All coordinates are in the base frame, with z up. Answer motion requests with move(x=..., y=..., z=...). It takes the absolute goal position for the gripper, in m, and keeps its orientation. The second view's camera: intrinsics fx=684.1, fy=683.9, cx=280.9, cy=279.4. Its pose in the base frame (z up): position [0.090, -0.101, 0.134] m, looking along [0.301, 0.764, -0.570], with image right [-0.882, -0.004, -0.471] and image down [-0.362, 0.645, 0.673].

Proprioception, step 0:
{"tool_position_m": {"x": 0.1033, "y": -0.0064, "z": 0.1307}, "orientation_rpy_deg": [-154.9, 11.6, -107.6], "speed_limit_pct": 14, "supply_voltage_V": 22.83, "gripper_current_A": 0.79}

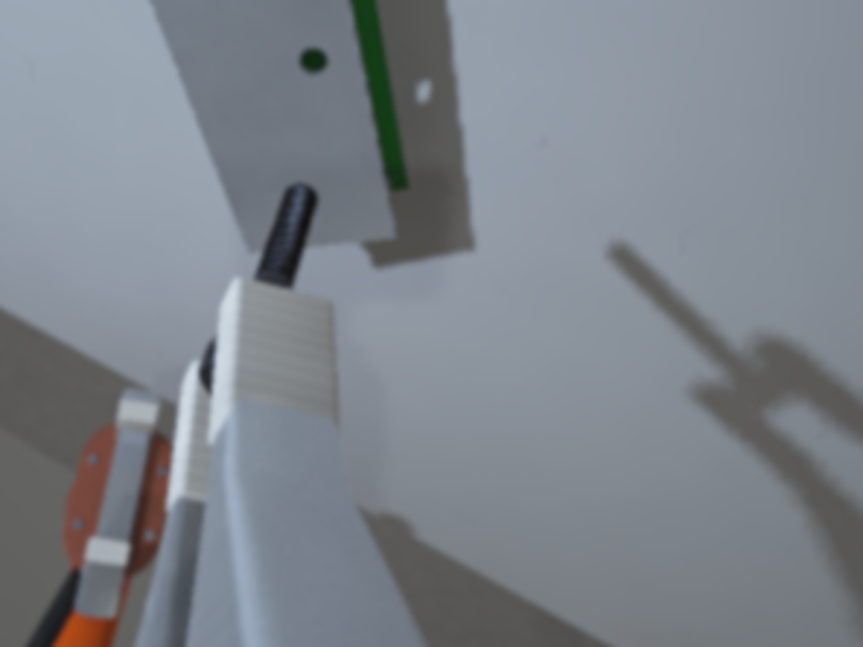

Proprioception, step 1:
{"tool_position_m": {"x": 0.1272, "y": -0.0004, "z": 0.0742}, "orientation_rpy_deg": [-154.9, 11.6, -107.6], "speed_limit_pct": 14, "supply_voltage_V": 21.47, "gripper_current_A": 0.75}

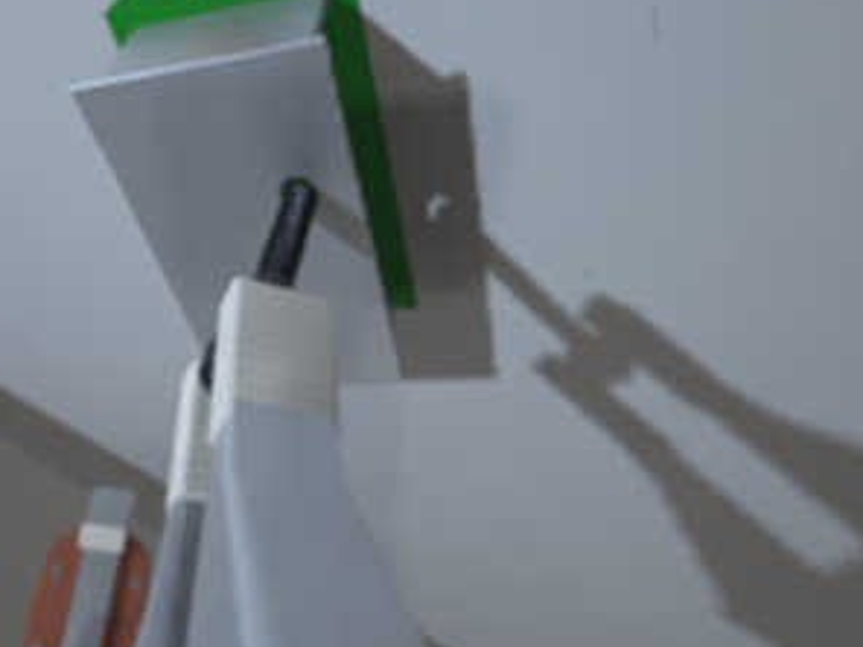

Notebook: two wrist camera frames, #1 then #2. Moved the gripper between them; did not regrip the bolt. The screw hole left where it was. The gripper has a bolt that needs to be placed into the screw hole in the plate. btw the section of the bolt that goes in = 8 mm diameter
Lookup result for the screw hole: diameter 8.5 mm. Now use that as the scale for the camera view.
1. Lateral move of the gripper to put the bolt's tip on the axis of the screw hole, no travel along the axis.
move(x=0.1281, y=-0.0008, z=0.0745)
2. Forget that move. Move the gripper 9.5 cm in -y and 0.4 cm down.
move(x=0.1272, y=-0.0954, z=0.0702)
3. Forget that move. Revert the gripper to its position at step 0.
move(x=0.1033, y=-0.0064, z=0.1307)
